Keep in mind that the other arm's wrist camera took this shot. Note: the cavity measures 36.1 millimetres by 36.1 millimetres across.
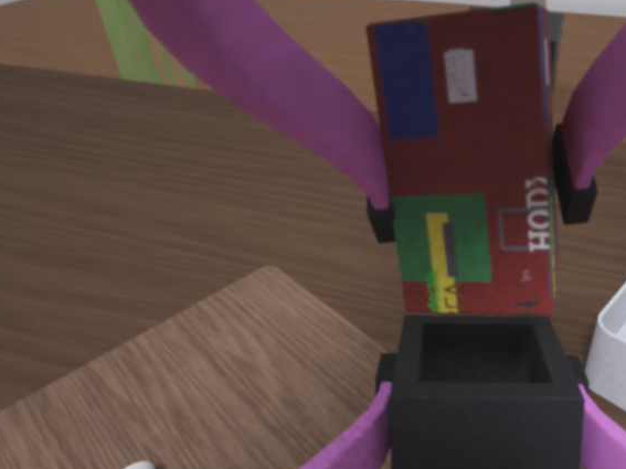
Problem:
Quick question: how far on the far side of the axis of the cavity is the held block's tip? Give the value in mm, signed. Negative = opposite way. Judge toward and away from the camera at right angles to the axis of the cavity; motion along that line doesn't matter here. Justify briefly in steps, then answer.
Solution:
Tip at (488, 282), cavity at (481, 350)
Gap along the axis ≈ 26.1 mm
Pushed straight in, it lands at (486, 371)
Its miss has a component of 21.5 px toward the camera
Scale that way ≈ 1.73 px/mm
Offset = 21.5 / 1.73 = 12.4 mm
Final answer: -12.4
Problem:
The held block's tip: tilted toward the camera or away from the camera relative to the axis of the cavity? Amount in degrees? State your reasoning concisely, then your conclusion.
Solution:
If it were straight, the held block would be seen about 69° from end-on
It's seen about 65° from end-on
Its tail end leans 69 - 65 = 4° toward the camera, so its tip points away from the camera
Final answer: away, 4°
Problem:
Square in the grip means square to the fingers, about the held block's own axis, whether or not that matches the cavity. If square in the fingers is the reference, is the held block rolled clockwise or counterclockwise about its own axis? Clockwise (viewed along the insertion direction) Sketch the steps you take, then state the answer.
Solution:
Across its tip, its midline runs from (427, 282) to (554, 283)
Square in the fingers, that would run from (424, 288) to (552, 276)
So it's rolled about 14° clockwise
Final answer: clockwise
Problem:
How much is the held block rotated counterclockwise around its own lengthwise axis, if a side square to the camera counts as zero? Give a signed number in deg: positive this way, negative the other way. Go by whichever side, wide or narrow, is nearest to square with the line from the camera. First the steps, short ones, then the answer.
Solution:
Across its tip, its midline runs from (427, 282) to (554, 283)
Square to the camera, that would run from (425, 287) to (553, 277)
So it's rolled about 11° clockwise
Final answer: -11
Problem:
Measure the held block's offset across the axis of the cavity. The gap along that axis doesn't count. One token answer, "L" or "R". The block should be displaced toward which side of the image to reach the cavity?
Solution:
L
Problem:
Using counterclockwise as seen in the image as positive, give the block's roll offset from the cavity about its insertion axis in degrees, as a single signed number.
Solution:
-14
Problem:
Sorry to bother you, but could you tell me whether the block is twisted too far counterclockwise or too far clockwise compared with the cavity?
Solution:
Clockwise
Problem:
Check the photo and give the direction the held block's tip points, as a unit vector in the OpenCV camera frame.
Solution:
[0.11, 0.95, 0.30]
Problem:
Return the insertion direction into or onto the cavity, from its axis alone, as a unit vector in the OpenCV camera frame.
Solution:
[0.00, 0.97, 0.24]
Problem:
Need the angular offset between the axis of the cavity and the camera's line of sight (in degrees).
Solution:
62°
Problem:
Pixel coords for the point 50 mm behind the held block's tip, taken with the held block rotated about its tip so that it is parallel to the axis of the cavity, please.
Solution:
(493, 88)
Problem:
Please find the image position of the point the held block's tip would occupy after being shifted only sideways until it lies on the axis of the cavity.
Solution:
(483, 267)
